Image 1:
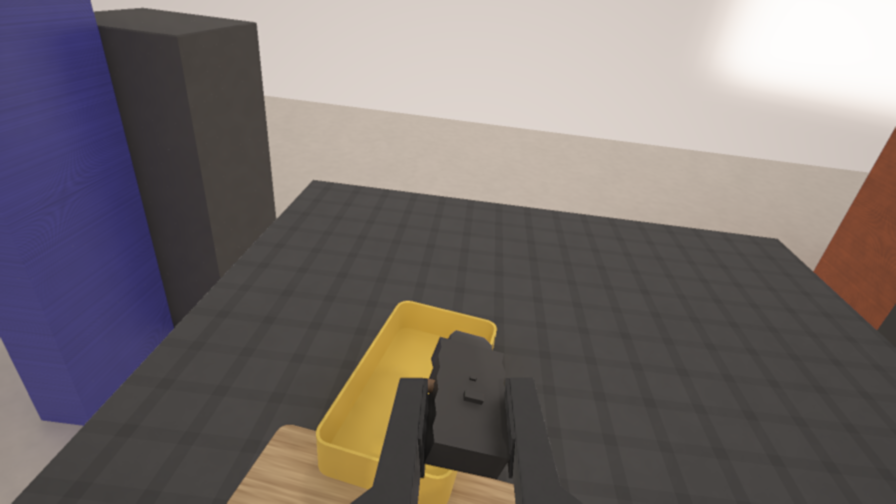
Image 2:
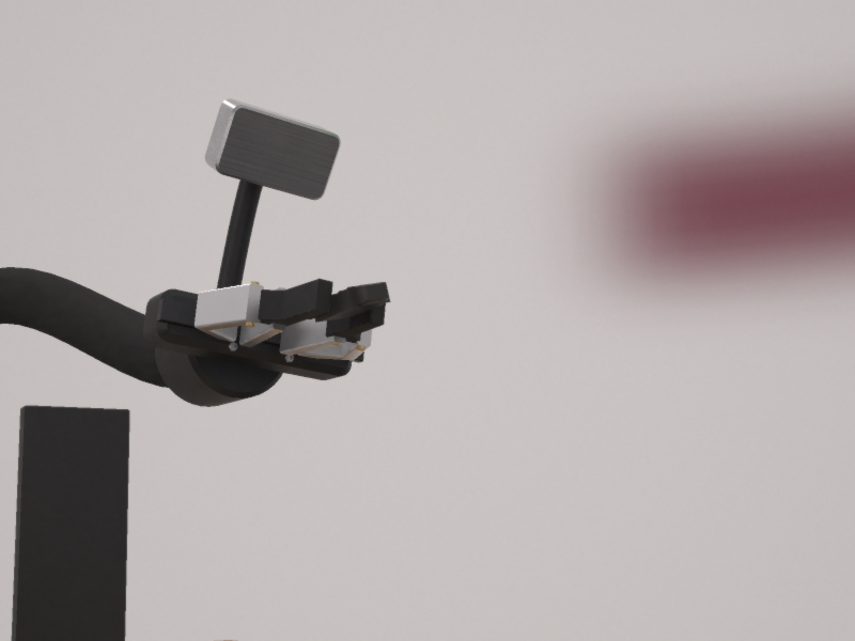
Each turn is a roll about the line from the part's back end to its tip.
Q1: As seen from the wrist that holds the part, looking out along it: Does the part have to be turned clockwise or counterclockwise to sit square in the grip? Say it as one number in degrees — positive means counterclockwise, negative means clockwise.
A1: 19

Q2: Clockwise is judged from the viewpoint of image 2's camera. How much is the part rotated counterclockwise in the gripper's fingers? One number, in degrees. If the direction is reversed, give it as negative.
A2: 19
